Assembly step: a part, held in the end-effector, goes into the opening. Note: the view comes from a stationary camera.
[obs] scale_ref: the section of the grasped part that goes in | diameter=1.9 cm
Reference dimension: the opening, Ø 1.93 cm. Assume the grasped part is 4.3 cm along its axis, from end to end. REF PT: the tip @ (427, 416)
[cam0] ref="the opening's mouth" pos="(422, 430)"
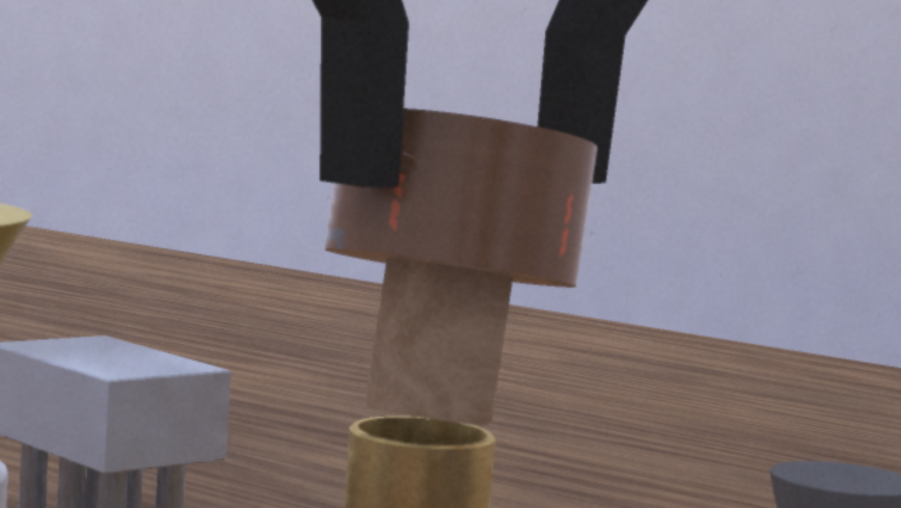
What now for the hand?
Swing the part's top 4° left and 9° towards the camera, pivoting on its tip. Shift the part 0.6 mm left and 1.6 mm away from the camera. Then slide it straight in.
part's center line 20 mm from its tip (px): (447, 283)
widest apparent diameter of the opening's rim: 128 px
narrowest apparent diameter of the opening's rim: 25 px
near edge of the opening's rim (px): (421, 443)
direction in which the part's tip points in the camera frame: [-0.15, 0.99, -0.01]
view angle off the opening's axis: 79°
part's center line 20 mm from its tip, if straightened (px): (437, 283)
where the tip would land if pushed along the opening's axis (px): (426, 433)
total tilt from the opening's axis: 10°
